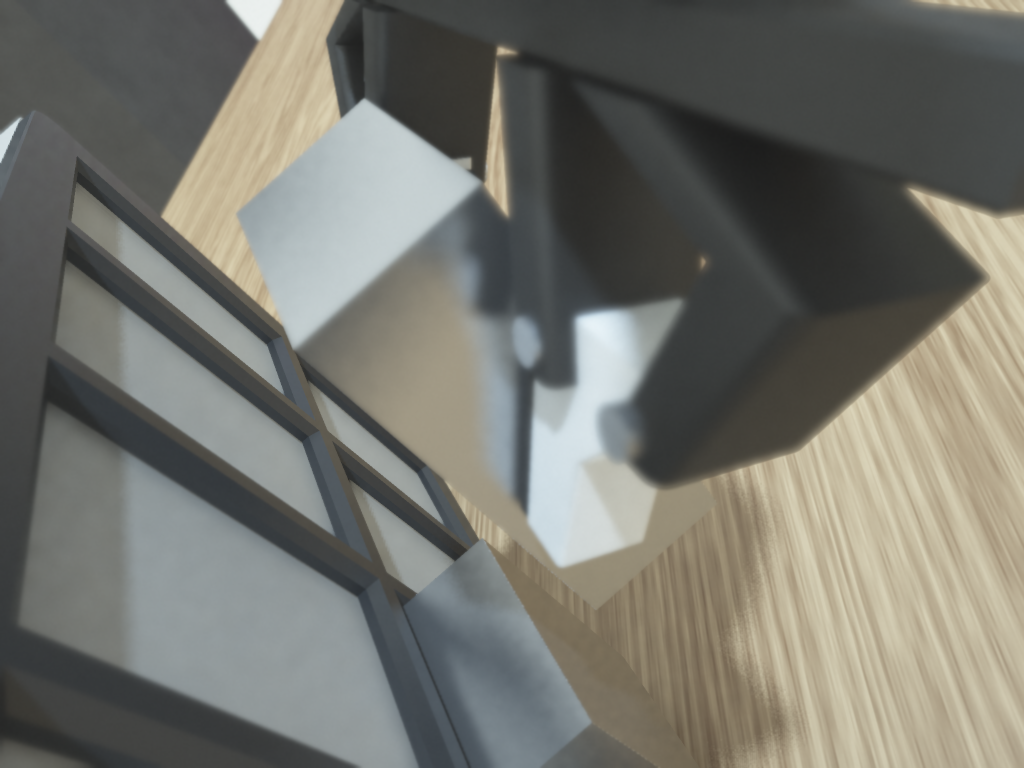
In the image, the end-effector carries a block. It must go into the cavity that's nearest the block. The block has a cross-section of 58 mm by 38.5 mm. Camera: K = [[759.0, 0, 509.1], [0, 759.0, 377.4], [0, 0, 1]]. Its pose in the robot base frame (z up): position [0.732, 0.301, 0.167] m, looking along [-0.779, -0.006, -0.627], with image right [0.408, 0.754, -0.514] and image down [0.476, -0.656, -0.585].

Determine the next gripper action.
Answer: Shift the block 3.7 mm down in the image and 6.2 mm toward the camera. Then guide it straight in.
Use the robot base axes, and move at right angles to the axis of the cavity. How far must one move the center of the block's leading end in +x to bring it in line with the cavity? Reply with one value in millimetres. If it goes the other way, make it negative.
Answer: 7.2
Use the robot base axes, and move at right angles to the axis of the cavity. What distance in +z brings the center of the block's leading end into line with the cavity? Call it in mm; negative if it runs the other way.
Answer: 0.9
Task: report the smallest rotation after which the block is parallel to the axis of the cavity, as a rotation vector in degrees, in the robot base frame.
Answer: [-1, 0, 0]
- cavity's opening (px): (267, 591)
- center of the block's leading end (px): (421, 418)
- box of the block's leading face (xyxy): [235, 213, 596, 610]
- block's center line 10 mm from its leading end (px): (479, 367)
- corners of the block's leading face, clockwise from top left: (235, 213), (485, 452), (596, 610), (293, 349)
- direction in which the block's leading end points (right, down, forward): [-0.75, 0.66, 0.01]
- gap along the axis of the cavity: 27.3 mm
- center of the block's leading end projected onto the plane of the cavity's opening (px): (263, 556)
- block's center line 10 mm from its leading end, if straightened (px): (479, 367)
